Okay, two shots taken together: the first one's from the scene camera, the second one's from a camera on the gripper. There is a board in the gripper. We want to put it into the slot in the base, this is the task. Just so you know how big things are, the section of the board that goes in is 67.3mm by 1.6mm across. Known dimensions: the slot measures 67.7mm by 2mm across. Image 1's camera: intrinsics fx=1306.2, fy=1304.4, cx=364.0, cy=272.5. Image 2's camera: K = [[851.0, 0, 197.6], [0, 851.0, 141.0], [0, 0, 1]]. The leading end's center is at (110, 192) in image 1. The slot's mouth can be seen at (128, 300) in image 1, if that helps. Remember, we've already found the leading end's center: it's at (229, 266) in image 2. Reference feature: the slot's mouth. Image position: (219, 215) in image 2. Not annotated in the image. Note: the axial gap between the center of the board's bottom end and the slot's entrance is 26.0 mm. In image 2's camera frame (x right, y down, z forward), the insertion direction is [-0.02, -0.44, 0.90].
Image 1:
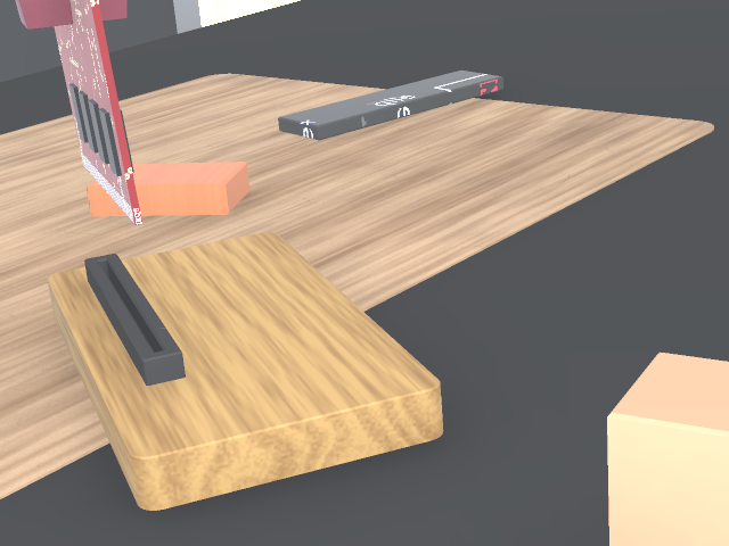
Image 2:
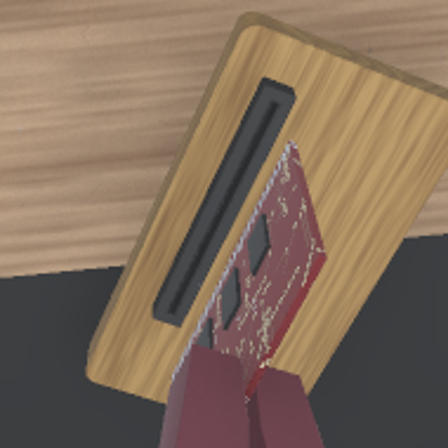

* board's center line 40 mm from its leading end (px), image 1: (74, 19)
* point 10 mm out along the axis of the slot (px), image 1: (122, 260)
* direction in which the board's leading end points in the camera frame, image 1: [0.13, 0.94, 0.32]
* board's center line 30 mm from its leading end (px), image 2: (234, 347)
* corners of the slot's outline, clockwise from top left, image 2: (270, 105), (277, 108), (175, 313), (168, 311)
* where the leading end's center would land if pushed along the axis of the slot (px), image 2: (223, 208)
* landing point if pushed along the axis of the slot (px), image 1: (126, 297)

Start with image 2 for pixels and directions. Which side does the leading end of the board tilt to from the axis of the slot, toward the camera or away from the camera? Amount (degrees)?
away, 3°

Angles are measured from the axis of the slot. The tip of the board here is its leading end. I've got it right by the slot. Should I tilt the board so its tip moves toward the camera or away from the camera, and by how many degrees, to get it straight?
Tip toward the camera, 3°

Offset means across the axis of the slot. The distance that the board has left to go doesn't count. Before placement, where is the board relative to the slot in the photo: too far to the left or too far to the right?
It's too far to the right.

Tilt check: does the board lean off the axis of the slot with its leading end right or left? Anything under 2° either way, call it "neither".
neither

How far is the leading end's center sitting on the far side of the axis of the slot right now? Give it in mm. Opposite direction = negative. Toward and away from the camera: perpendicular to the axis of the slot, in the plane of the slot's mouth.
-2.1
